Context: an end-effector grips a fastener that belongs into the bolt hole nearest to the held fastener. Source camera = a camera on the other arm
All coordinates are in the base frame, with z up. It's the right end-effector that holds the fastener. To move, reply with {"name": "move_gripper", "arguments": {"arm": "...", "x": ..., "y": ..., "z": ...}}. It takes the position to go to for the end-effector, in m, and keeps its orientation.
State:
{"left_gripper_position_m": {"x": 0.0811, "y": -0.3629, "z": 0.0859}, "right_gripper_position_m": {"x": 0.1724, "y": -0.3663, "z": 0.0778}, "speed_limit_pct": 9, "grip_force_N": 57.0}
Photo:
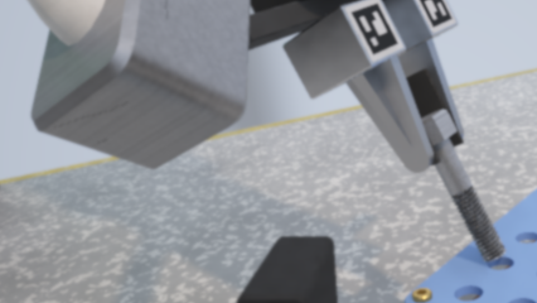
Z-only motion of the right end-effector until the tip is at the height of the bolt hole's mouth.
{"name": "move_gripper", "arguments": {"arm": "right", "x": 0.1724, "y": -0.3663, "z": 0.0754}}
